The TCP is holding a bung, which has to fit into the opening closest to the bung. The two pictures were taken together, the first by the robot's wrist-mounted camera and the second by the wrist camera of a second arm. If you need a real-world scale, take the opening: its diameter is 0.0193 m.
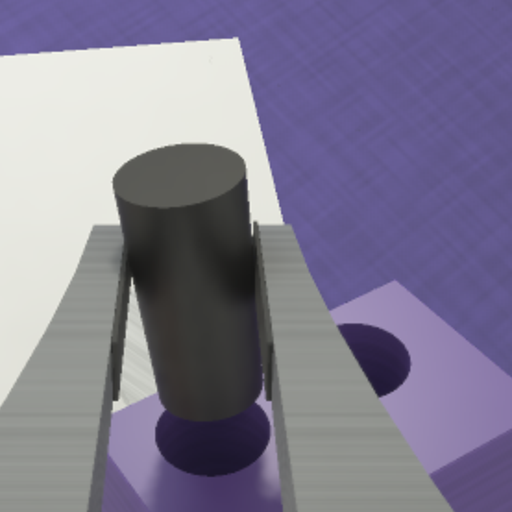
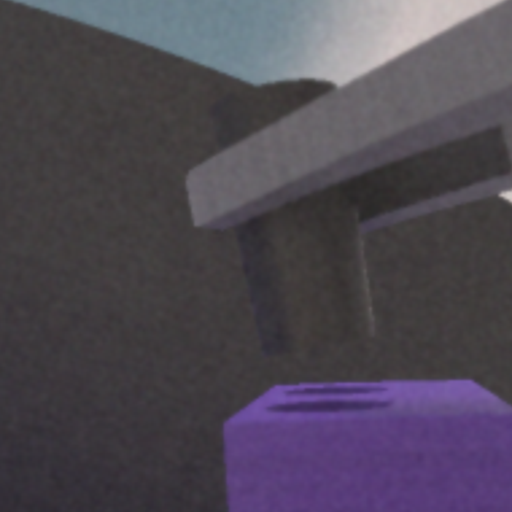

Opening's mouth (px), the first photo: (212, 431)
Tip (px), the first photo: (210, 387)
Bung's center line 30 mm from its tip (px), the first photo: (187, 228)
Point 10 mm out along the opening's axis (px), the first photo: (209, 388)
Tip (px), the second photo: (319, 346)
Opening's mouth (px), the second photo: (328, 405)
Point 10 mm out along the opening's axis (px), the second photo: (325, 340)
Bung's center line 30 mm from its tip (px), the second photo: (284, 156)
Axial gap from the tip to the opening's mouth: 9.0 mm
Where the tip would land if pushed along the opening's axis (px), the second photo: (321, 405)
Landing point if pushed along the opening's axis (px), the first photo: (213, 425)
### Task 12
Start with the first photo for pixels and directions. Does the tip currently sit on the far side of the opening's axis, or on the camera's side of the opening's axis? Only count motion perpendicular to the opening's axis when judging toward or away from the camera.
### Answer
Far side
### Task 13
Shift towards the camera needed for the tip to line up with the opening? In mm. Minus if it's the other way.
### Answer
1.3
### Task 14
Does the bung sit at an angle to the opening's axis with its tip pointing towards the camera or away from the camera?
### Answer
Towards
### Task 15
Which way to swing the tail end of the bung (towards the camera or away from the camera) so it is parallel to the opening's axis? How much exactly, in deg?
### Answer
Towards, 8 degrees
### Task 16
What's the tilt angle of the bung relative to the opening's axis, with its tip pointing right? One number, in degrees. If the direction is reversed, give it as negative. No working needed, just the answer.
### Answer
3
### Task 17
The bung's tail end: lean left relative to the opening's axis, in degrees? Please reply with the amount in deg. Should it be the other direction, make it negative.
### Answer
3
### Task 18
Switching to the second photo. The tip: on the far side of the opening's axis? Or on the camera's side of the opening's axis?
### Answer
Far side
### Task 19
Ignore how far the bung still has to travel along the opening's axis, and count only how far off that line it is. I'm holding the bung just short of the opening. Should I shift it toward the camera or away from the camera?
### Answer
I should shift it toward the camera.
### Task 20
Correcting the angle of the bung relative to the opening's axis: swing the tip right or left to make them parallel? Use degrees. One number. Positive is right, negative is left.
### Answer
-8
